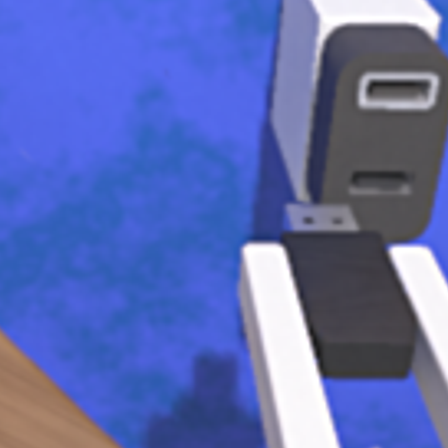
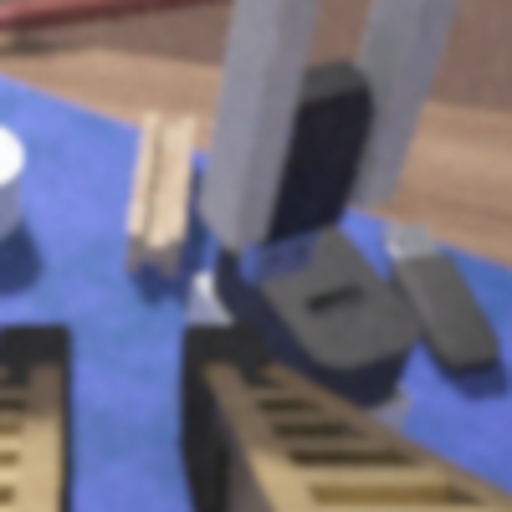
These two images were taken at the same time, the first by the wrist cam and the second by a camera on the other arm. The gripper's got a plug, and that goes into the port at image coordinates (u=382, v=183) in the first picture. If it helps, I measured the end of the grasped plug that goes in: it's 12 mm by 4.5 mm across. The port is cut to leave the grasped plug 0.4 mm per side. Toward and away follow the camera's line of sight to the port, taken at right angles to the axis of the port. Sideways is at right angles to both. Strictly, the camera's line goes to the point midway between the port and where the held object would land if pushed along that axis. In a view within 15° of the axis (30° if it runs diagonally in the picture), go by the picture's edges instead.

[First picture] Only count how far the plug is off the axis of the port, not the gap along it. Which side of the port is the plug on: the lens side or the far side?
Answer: the lens side
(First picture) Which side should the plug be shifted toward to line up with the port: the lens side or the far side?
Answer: the far side
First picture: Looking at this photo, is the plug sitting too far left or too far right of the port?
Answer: It's sitting too far left.
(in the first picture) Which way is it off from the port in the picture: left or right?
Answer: Left
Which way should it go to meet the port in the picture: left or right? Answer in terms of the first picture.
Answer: Right
